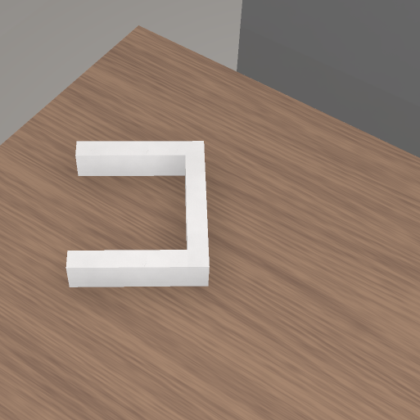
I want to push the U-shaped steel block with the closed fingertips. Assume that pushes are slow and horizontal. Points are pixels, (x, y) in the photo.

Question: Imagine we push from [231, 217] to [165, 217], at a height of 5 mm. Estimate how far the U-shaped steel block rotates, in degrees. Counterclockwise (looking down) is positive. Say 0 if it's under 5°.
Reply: 0
